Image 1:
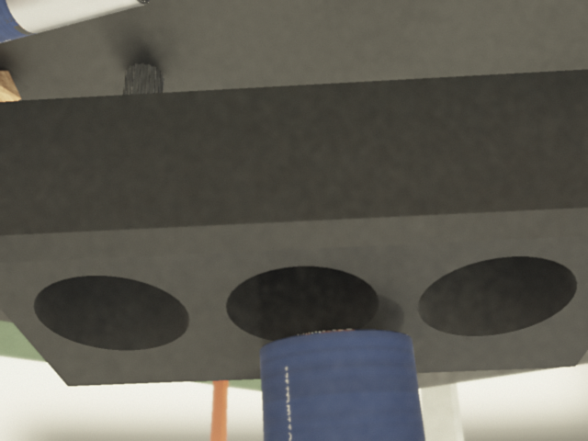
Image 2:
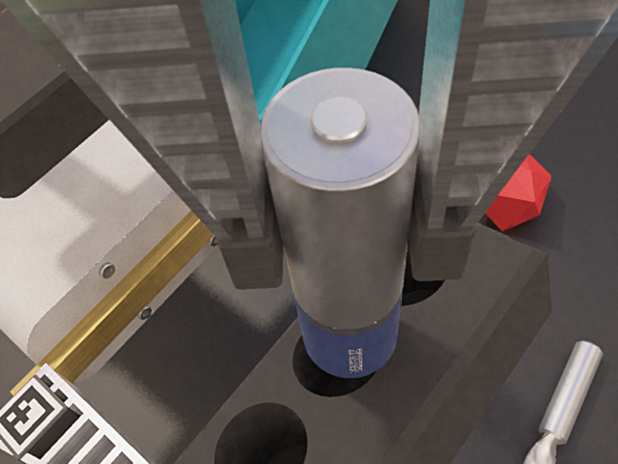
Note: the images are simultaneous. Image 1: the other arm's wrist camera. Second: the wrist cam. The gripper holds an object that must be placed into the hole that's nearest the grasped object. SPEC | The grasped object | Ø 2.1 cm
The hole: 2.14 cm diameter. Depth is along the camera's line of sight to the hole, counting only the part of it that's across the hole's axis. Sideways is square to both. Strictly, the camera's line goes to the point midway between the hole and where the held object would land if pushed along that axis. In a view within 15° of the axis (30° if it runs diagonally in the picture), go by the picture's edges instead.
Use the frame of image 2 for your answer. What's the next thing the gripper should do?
Swing the object's tail end 9 degrees left and 14 degrees to the far side, pivoting on its tip. Shift the object 4.8 mm left. Then push it straight in.
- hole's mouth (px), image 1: (302, 308)
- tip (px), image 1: (335, 343)
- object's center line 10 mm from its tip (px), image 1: (341, 419)
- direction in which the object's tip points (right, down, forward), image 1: [-0.06, -0.93, 0.37]
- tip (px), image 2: (349, 333)
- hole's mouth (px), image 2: (336, 353)
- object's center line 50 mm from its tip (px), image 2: (343, 208)
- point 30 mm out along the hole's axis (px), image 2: (294, 277)
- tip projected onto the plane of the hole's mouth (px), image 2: (355, 343)
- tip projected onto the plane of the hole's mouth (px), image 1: (333, 314)
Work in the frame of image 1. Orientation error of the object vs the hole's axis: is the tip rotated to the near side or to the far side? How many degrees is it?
near side, 16 degrees
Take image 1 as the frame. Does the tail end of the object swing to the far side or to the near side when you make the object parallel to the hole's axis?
near side
